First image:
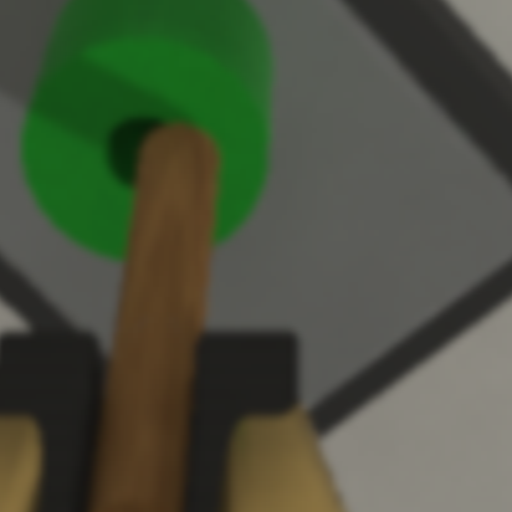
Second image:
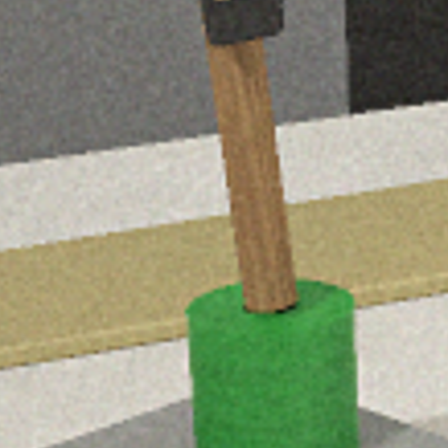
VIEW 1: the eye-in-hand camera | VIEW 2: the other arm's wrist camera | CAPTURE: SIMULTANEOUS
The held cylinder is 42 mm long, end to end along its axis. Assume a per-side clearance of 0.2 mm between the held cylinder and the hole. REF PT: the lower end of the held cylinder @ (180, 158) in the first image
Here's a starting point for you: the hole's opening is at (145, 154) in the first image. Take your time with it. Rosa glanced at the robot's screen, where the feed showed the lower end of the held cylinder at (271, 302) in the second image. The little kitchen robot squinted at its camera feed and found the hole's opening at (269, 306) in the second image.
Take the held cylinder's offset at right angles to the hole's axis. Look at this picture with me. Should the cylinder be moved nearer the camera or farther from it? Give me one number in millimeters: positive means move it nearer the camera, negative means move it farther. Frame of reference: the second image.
-2.6 mm
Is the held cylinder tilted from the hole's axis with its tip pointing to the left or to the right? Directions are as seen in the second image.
Right
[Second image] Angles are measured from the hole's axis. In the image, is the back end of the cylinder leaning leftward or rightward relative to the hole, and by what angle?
Leftward, 5°
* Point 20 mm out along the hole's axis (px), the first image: (122, 283)
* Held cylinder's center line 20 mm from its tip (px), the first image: (161, 312)
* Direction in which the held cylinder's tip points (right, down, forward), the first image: [0.01, -0.49, 0.87]
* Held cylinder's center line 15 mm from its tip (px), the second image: (251, 163)
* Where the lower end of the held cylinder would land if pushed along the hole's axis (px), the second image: (271, 314)
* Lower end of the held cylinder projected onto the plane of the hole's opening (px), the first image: (181, 150)
